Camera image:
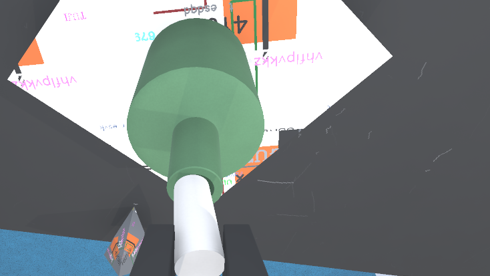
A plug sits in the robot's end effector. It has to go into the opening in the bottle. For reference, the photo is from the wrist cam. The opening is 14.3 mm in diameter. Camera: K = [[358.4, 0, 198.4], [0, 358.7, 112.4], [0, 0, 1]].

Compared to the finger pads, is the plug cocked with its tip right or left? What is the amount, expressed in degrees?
Left, 5°
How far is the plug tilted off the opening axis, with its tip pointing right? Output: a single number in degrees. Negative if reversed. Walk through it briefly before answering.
Tip at (191, 188)
30 mm back along its center line: (199, 258)
If it were straight, that would be at (189, 259)
The difference has a component of 9.6 px right
At about 3.4 px/mm, that's 9.6 / 3.4 = 2.8 mm
Its rear end leans asin(2.8 / 30) = 5° that way, so its tip points left
Answer: -5
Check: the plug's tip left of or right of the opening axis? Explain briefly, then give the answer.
Tip at (191, 188), opening at (194, 189)
Gap along the axis ≈ 0.8 mm
Pushed straight in, it lands at (191, 186)
Its miss has a component of 3.3 px left
Scale that way ≈ 2.72 px/mm
Offset = 3.3 / 2.72 = 1.2 mm
Answer: Left
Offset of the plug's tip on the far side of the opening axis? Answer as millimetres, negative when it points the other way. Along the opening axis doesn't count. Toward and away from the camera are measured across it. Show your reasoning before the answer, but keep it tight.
Tip at (191, 188), opening at (194, 189)
Gap along the axis ≈ 0.8 mm
Pushed straight in, it lands at (191, 186)
Its miss has a component of 2.4 px toward the camera
Scale that way ≈ 2.04 px/mm
Offset = 2.4 / 2.04 = 1.2 mm
Answer: -1.2
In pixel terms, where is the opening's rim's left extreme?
(175, 188)
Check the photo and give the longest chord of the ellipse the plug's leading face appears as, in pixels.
35 px
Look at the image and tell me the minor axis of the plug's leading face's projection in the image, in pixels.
26 px
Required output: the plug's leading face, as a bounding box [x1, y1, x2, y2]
[174, 174, 208, 201]
